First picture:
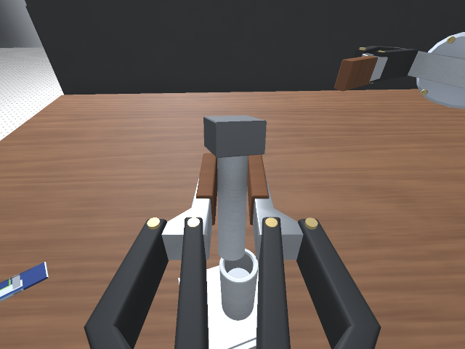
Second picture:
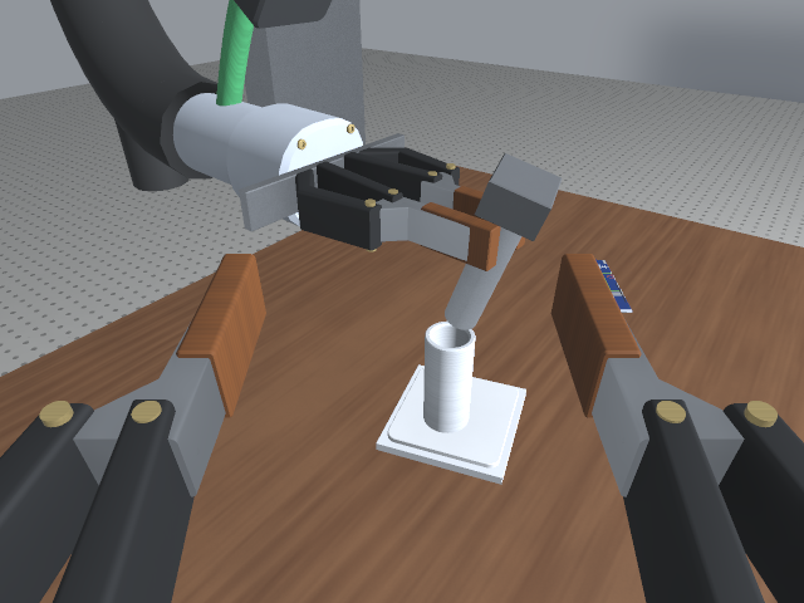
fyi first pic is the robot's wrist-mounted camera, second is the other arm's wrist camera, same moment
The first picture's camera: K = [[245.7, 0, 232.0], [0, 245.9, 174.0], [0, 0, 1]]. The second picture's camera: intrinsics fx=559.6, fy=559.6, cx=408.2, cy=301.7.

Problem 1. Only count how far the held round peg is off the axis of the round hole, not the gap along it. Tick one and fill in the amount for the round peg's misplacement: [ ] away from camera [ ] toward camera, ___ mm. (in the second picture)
Away from camera, 3.0 mm
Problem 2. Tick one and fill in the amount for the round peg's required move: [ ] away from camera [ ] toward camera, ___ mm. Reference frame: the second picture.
Toward camera, 3.0 mm
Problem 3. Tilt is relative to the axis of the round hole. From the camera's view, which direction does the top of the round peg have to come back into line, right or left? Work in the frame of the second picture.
Left
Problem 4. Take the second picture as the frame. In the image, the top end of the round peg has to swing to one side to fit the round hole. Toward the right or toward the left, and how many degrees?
Toward the left, 15.7°
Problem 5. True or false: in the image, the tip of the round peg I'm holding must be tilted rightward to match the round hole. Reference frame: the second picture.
True
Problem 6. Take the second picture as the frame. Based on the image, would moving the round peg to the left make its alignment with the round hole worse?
No
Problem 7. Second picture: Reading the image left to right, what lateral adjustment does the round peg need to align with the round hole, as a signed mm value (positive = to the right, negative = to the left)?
-4.3 mm
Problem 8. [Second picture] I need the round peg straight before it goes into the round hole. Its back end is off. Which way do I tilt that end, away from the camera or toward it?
Away from the camera.
